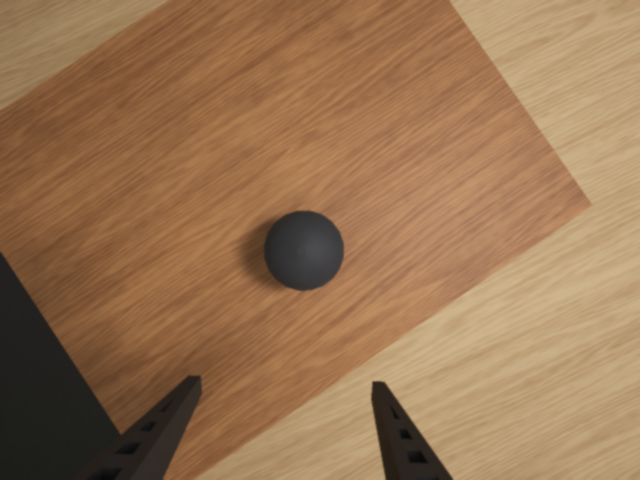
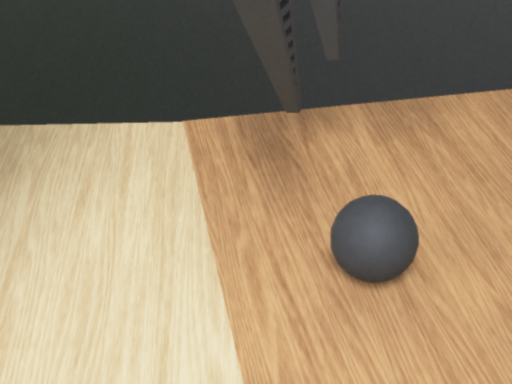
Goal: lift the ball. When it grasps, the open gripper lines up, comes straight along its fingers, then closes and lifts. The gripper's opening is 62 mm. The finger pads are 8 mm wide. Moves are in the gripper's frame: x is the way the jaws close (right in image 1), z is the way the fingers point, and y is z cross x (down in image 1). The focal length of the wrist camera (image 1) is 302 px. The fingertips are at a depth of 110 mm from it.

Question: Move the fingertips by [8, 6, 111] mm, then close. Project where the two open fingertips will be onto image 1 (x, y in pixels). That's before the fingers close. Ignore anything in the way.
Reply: [272, 285] and [357, 288]

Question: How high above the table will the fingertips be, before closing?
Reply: 22 mm

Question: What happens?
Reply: A finger catches its edge, and pushes it aside.

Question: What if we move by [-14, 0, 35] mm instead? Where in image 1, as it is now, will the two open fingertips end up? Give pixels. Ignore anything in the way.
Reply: [200, 331] and [329, 336]

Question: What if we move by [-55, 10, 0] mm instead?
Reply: [56, 403] and [223, 408]

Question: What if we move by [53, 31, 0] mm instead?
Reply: [341, 457] and [500, 462]
